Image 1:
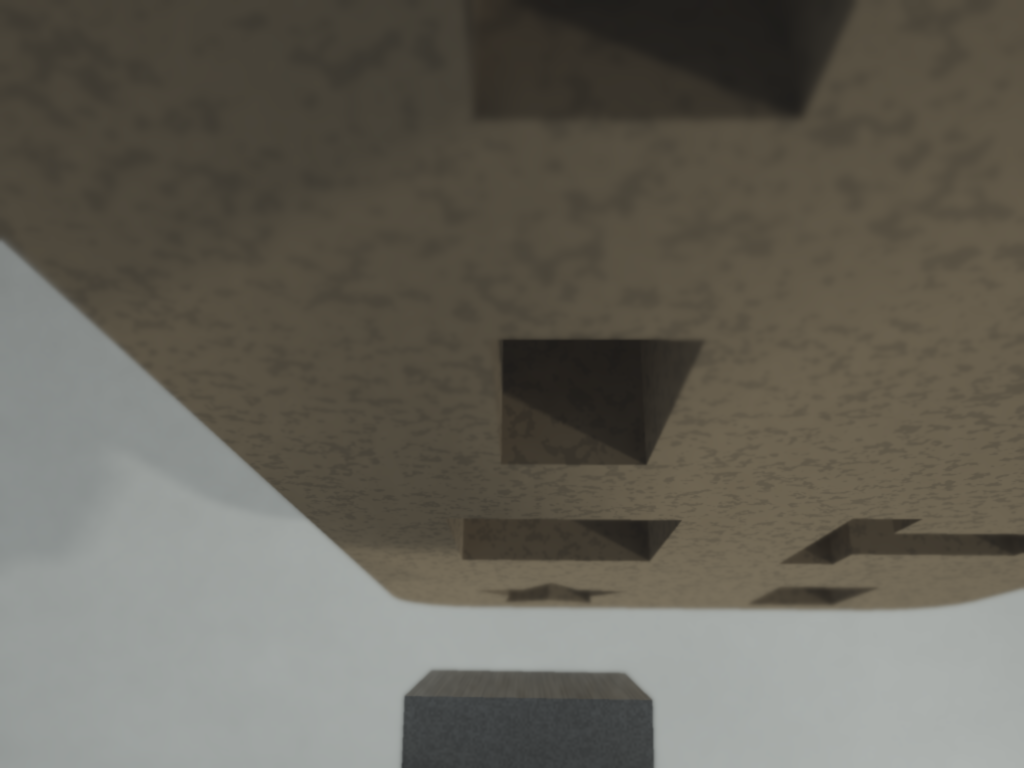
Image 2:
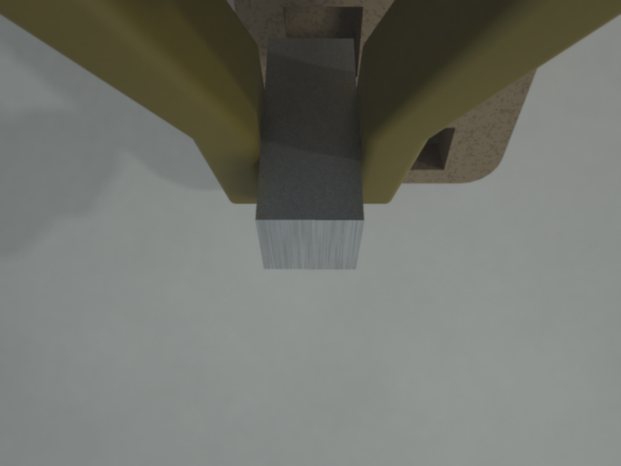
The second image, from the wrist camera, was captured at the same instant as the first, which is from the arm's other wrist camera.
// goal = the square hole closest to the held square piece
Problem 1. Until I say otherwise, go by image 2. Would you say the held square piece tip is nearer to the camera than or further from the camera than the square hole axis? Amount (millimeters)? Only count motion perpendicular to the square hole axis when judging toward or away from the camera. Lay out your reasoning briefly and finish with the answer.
Image 2: leading end at [310, 71], square hole at [322, 43]
Image 1: leading end at [528, 682], square hole at [559, 542]
Let g be the gap along the axis, d the offset away from image 2's camera, and s the offset to the right in image 2
s ≈ -2.4 mm
In image 2 it looks 5.3 mm out along the axis: 0.5 g + 0.87 d + 0.02 s = 5.3
In image 1 it looks 10.3 mm out along the axis: 0.98 g + 0.19 d = 10.3
Solving: g = 10.5 mm, d = 0.1 mm
Answer: 0.1 mm further
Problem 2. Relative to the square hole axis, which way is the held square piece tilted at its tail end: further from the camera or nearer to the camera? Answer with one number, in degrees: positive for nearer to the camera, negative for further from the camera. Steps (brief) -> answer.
If it were straight, the held square piece would be seen about 33° from end-on
It's seen about 42° from end-on
Its tail end leans 42 - 33 = 9° further from the camera, so its leading end points nearer to the camera
Answer: -9
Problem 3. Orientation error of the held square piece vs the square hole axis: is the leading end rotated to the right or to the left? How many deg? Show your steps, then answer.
Leading end at [310, 71]
30 mm back along its center line: [310, 191]
If it were straight, that would be at [311, 173]
The difference has a component of 1.4 px to the left
At about 5.84 px/mm, that's 1.4 / 5.84 = 0.2 mm
Its tail end leans asin(0.2 / 30) = 0° that way
Answer: 0°
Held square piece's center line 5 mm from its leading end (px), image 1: [527, 754]
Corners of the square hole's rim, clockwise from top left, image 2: [282, 6], [363, 6], [357, 77], [285, 77]
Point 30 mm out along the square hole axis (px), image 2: [324, 132]
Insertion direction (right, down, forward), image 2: [0.00, -0.77, 0.64]
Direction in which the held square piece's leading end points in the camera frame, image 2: [0.00, -0.86, 0.51]
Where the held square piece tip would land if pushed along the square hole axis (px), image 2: [310, 44]
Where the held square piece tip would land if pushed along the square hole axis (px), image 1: [528, 542]
